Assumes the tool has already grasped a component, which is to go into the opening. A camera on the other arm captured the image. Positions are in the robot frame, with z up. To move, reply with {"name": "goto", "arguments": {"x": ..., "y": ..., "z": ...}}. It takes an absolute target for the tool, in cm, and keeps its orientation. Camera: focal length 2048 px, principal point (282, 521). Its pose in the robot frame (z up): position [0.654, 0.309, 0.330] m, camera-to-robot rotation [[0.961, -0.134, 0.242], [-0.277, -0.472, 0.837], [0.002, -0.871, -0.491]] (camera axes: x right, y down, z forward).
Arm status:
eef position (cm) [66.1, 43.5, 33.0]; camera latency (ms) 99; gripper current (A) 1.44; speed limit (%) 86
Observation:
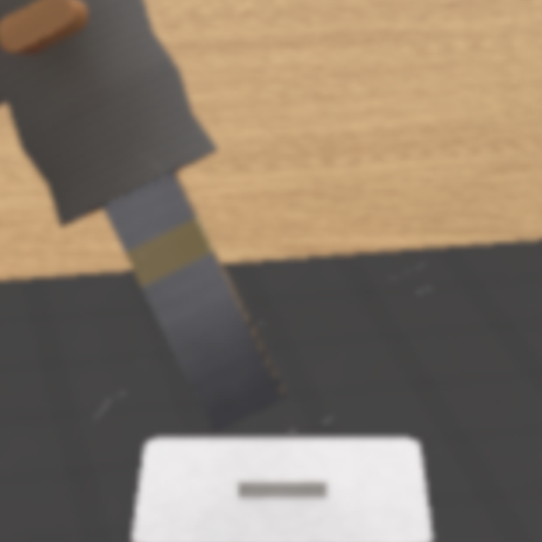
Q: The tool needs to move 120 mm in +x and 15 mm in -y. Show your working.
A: Now at [66.1, 43.5, 33.0]
Move by [12.0, -1.5, 0.0]
x: 66.1 + 12.0 = 78.1
y: 43.5 - 1.5 = 42.0
z: 33.0 + 0.0 = 33.0
=> {"name": "goto", "arguments": {"x": 78.1, "y": 42.0, "z": 33.0}}
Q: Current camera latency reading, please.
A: 99 ms
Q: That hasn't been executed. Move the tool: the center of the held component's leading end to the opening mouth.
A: {"name": "goto", "arguments": {"x": 66.2, "y": 43.2, "z": 32.6}}
